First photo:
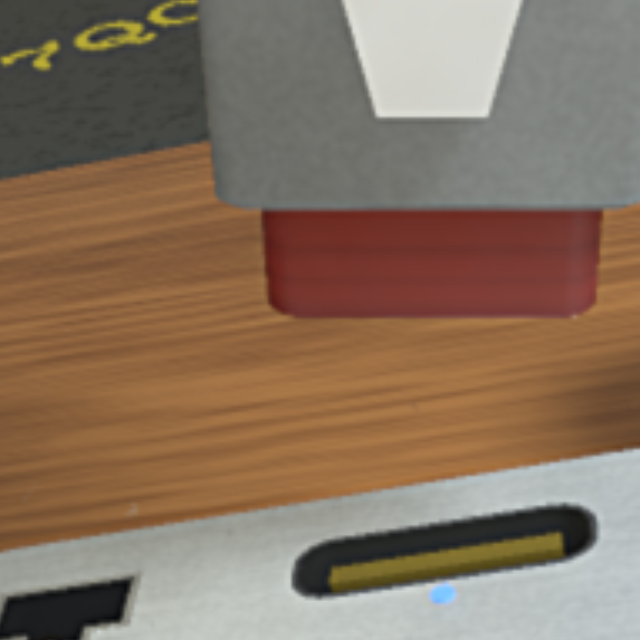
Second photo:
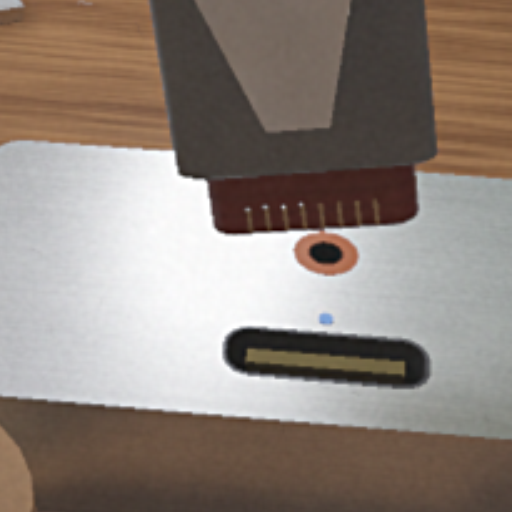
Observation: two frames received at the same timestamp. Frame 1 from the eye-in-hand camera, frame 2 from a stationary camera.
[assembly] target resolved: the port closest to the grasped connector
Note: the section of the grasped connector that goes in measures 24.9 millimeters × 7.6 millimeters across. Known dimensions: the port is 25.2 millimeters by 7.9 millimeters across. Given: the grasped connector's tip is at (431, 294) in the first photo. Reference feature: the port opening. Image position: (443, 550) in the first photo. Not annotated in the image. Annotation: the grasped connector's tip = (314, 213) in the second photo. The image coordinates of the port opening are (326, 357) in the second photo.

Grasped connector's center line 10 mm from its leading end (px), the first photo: (431, 169)
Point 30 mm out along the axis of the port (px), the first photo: (368, 215)
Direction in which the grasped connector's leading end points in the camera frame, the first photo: [0.00, 0.74, 0.68]
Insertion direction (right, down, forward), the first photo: [0.19, 0.77, 0.61]
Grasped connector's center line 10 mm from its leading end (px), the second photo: (306, 143)
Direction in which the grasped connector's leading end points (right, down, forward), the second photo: [0.14, 0.88, 0.45]
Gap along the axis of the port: 23.0 mm
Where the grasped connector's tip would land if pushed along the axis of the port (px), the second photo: (299, 355)
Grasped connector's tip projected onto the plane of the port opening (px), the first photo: (482, 543)
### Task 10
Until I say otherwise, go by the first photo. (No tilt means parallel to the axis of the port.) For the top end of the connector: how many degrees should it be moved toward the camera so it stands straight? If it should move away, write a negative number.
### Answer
-5°
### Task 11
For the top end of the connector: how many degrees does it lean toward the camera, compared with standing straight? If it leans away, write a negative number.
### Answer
+5°
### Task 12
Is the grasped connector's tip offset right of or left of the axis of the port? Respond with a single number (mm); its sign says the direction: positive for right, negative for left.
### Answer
3.4
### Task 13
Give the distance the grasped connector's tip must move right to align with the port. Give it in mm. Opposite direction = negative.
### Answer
-3.4
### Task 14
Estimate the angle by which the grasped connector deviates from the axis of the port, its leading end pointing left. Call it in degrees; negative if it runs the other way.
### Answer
10
